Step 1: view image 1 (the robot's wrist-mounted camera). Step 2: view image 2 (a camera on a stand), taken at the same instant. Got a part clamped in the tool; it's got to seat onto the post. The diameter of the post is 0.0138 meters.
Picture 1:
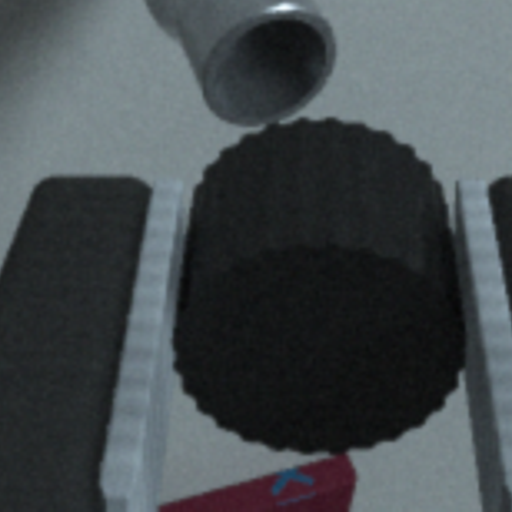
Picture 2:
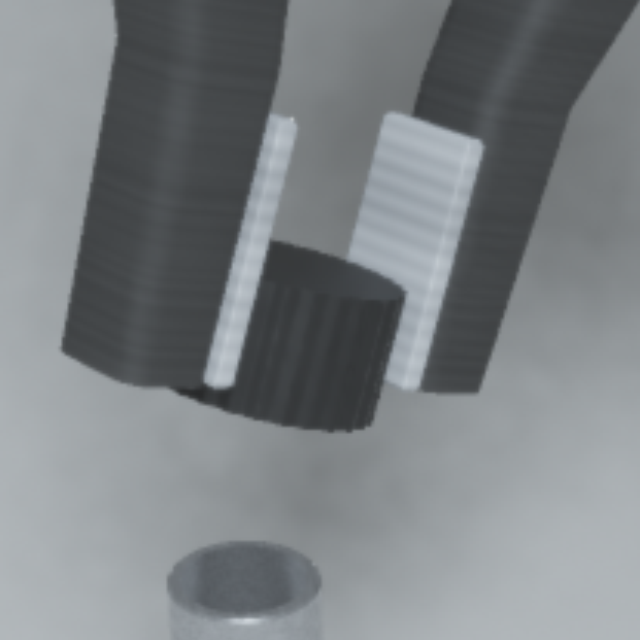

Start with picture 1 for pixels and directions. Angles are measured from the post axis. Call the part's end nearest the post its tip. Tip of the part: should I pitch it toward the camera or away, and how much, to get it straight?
Toward, 8°
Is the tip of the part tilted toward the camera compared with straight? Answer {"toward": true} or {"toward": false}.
{"toward": false}
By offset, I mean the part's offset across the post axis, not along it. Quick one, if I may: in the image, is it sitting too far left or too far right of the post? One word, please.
left
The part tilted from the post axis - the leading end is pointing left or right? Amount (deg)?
right, 20°
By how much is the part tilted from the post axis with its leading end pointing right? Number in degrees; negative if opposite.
+20
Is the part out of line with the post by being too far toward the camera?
Yes
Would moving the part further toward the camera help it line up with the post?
No
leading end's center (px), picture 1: [318, 220]
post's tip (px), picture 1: [271, 69]
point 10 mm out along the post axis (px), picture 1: [310, 142]
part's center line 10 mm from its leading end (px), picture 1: [319, 333]
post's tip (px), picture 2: [243, 578]
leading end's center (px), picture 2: [255, 391]
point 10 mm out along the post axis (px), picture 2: [238, 481]
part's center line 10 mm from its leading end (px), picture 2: [283, 281]
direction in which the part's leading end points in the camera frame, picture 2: [-0.21, 0.96, 0.21]
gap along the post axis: 18.1 mm
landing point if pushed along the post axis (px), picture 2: [264, 569]
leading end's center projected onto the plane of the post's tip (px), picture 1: [247, 74]
